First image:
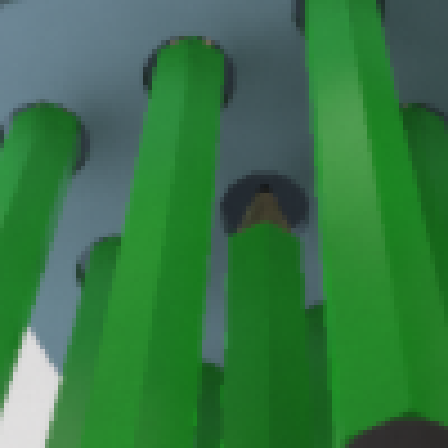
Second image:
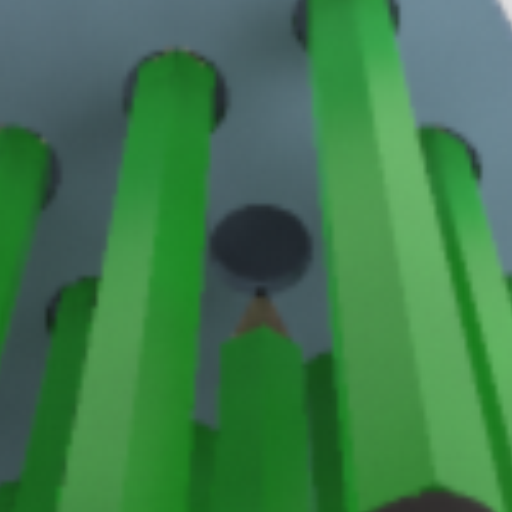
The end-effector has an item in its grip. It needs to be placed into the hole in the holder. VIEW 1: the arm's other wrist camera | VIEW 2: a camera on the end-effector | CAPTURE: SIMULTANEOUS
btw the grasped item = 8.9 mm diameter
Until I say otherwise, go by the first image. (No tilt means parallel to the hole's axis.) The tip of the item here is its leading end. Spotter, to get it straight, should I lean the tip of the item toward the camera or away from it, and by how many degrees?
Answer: Away from the camera, 2°
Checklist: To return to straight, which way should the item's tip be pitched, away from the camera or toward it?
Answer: The tip should be pitched 2° away from the camera.
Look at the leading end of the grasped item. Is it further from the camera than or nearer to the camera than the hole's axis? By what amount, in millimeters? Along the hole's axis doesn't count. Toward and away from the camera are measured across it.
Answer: Nearer, 4.2 mm
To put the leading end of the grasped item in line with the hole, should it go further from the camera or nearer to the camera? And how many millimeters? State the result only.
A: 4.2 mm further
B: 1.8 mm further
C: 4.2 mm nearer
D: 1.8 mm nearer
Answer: A
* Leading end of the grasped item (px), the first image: (264, 185)
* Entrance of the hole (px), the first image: (264, 212)
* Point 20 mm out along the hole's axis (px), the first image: (264, 285)
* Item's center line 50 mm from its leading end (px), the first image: (265, 410)
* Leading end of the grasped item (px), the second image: (261, 290)
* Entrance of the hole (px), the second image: (260, 250)
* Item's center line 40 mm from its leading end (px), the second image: (260, 471)
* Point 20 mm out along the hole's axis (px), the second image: (261, 334)
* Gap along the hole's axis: 1.4 mm
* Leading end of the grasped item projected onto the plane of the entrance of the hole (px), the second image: (261, 285)
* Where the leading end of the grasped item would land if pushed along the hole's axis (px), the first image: (264, 181)
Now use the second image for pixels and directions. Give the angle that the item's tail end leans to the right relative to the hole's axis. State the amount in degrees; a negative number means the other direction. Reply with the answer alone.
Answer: 0
